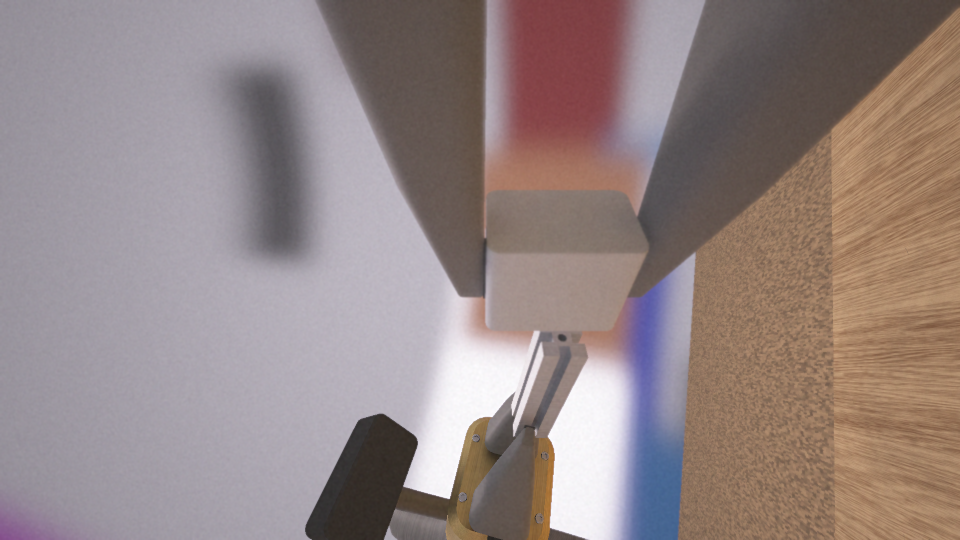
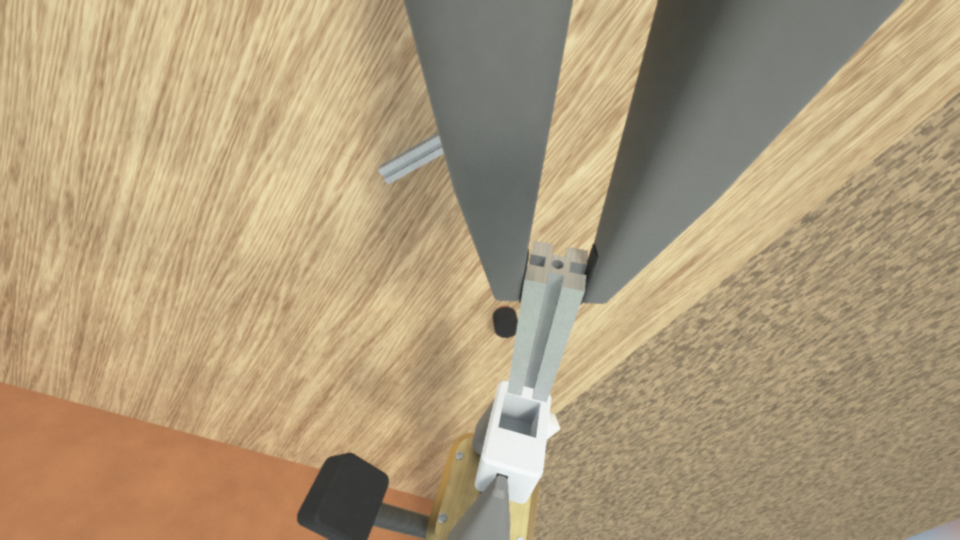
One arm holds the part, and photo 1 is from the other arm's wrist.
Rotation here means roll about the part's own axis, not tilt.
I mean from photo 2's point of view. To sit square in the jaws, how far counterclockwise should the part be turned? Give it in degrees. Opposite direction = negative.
13
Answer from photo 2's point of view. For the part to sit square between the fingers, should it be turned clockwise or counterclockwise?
counterclockwise
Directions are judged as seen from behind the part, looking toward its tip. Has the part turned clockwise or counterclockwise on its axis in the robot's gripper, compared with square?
clockwise
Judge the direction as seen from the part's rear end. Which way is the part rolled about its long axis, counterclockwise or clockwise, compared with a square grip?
clockwise
